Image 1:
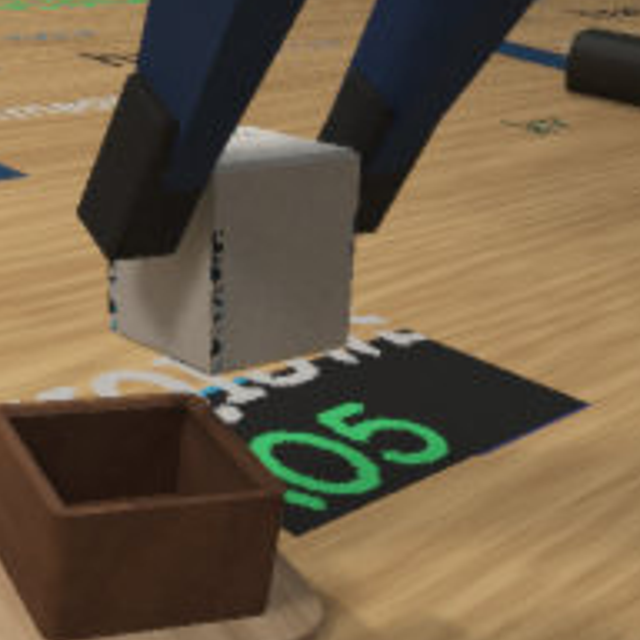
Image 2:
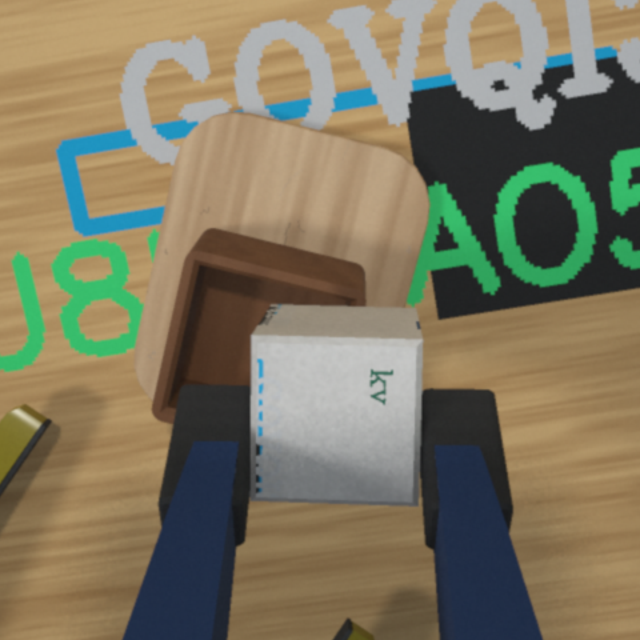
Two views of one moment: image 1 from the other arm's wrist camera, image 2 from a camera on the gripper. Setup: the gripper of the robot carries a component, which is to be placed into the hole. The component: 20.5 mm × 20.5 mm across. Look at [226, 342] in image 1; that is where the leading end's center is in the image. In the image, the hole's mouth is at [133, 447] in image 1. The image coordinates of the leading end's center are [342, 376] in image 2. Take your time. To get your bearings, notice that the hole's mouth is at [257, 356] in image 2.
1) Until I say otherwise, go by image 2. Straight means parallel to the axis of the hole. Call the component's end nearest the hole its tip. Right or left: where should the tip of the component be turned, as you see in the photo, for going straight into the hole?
left

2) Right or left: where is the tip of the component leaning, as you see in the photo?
right

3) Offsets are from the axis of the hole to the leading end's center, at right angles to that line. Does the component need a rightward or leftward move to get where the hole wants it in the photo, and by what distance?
Leftward, 12.9 mm

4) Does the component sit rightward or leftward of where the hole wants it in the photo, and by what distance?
Rightward, 12.9 mm

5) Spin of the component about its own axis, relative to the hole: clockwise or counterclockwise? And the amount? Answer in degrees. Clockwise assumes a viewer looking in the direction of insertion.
13° counterclockwise

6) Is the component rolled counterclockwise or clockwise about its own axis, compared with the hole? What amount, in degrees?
13° counterclockwise

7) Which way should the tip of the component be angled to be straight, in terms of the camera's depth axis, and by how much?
Toward the camera, 7°

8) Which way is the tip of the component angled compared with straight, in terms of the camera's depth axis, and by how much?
Away from the camera, 7°

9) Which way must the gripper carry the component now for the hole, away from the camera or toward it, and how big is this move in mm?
Away from the camera, 3.2 mm.
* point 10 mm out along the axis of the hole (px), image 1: [141, 370]
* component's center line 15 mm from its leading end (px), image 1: [231, 218]
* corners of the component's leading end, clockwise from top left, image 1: [117, 335], [240, 312], [338, 349], [211, 376]
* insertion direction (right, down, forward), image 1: [-0.11, 0.88, 0.47]
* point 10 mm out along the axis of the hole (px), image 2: [250, 380]
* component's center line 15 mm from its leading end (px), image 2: [338, 403]
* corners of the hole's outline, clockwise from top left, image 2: [198, 265], [351, 303], [314, 444], [166, 408]
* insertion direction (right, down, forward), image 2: [0.02, -0.21, 0.98]
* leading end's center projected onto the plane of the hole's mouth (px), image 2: [343, 350]
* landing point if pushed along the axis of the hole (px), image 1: [215, 424]
